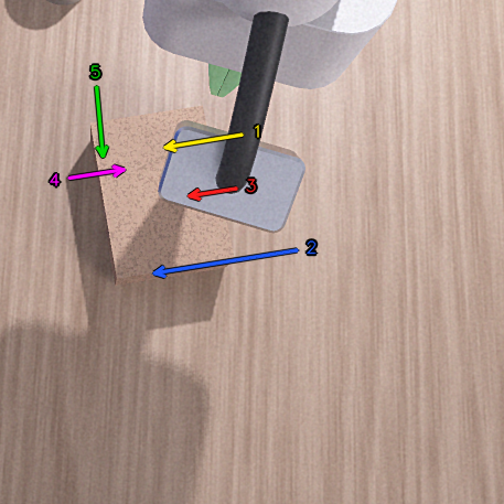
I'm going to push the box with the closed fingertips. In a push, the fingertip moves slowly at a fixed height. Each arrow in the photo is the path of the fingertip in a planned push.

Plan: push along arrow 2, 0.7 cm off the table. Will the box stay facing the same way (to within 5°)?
No.

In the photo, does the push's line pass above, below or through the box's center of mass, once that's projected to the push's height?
Below it

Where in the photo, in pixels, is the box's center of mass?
[158, 196]

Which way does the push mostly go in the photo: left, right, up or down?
left

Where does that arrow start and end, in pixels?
From [296, 250] to [155, 273]
